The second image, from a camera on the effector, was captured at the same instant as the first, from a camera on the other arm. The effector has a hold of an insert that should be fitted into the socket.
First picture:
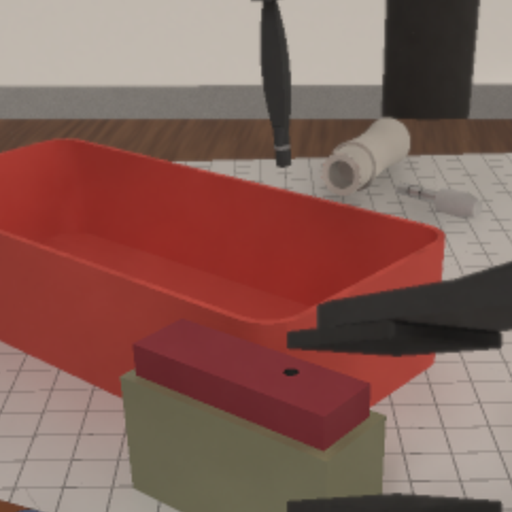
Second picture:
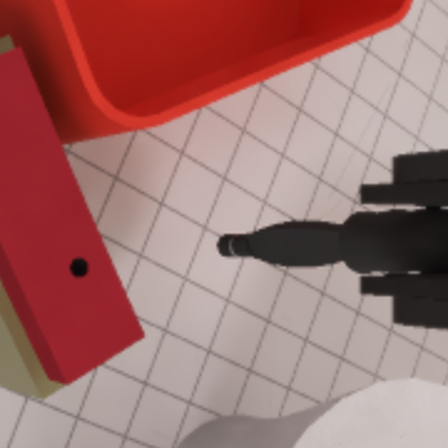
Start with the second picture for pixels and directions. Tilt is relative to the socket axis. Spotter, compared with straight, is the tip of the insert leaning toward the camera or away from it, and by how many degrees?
Away from the camera, 5°

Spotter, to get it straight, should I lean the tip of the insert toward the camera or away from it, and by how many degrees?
Toward the camera, 5°

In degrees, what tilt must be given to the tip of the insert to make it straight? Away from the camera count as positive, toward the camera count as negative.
-5°

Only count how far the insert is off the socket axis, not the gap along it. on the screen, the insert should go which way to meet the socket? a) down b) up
a

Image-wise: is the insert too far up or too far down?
Too far up
